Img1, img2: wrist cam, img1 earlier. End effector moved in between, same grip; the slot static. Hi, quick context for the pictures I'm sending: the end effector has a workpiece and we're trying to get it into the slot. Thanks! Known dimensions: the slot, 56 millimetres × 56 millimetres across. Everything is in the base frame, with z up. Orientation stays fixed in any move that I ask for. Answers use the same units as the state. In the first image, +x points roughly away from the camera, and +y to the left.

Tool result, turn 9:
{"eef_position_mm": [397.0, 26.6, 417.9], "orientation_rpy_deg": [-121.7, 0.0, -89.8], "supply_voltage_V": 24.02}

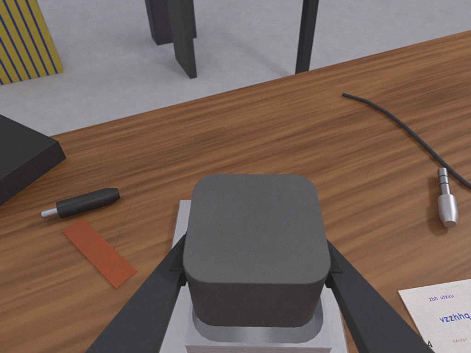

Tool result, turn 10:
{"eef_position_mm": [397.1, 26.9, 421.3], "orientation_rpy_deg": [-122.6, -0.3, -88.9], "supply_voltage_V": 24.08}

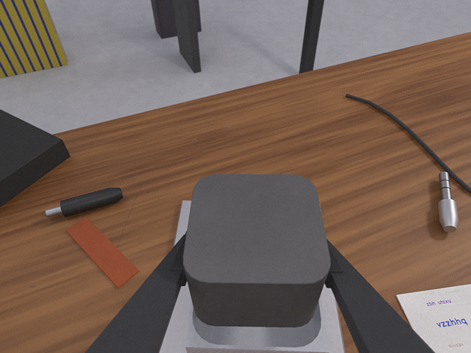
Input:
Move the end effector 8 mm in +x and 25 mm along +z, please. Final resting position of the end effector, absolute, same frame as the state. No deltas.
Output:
[405.1, 26.9, 446.3]

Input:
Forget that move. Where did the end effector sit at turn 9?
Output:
[397.0, 26.6, 417.9]

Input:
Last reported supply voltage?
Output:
24.08 V
